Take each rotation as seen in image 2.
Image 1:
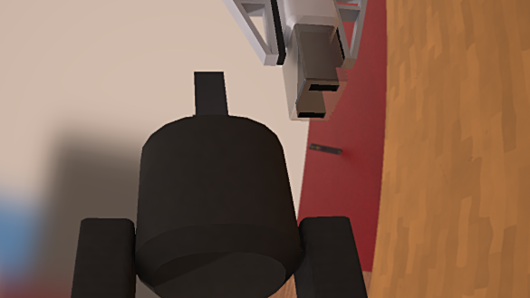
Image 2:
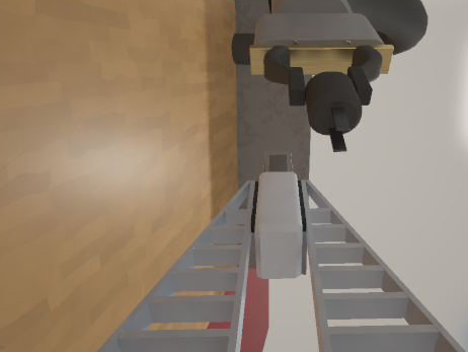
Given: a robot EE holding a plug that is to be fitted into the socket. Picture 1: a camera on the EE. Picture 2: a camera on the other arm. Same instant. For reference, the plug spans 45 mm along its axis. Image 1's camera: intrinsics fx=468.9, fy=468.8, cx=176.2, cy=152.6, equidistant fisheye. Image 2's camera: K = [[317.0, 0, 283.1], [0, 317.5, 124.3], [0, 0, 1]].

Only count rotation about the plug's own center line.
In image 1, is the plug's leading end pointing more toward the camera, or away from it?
away
